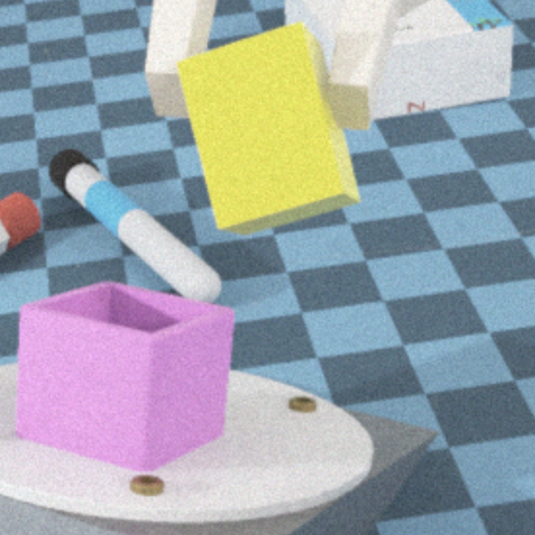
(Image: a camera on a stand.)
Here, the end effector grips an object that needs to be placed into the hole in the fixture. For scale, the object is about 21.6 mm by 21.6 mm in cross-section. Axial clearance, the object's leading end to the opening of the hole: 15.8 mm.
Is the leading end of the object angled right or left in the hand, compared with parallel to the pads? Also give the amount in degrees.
Right, 20°
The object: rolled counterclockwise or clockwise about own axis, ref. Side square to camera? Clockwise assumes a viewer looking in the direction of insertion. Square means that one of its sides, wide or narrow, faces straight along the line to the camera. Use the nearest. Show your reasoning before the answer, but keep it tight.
Across its leading end, its midline runs from (232, 232) to (352, 197)
Square to the camera, that would run from (230, 231) to (353, 198)
So it's rolled about 9° clockwise
=> Clockwise
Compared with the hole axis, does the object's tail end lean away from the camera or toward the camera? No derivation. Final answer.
Away
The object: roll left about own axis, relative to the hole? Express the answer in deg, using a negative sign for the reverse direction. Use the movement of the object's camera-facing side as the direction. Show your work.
Across its leading end, its midline runs from (232, 232) to (352, 197)
Matched to the hole, that would run from (238, 232) to (347, 197)
So it's rolled about 17° right
=> -17
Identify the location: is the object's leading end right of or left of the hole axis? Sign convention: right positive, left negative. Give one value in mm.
26.0
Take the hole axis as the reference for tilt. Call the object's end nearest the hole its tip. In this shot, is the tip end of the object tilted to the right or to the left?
It's tilted to the right.
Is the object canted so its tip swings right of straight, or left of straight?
Right
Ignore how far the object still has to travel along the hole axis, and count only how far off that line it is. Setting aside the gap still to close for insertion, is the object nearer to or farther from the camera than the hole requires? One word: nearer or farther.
farther
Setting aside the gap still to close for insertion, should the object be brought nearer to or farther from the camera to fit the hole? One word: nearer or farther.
nearer
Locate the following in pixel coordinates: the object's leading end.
(291, 215)
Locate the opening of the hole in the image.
(129, 307)
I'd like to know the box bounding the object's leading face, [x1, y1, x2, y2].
[218, 192, 360, 235]
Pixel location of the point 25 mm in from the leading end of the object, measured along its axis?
(255, 71)
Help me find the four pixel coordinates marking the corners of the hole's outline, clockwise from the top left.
(36, 306), (110, 284), (219, 308), (151, 333)
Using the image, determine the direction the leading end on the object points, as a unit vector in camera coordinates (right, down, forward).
[0.25, 0.97, 0.06]
